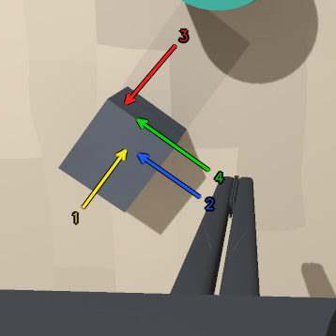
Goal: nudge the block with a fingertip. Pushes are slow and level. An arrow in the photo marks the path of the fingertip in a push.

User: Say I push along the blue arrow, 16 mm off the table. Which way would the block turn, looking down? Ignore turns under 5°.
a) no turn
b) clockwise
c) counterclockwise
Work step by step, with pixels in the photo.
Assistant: The push goes from [199, 196] to [139, 154].
In the photo, it goes mostly left.
The center of mass is at [126, 147].
The push's line passes through the center of mass.
Pushing left, through the center of mass, slides it with almost no turn.
Answer: a
